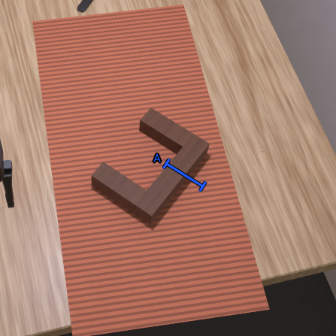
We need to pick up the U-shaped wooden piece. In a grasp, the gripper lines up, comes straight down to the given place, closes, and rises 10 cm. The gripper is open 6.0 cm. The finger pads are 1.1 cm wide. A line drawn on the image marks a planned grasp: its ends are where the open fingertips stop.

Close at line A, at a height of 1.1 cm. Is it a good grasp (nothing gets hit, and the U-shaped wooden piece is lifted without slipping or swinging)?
Yes.
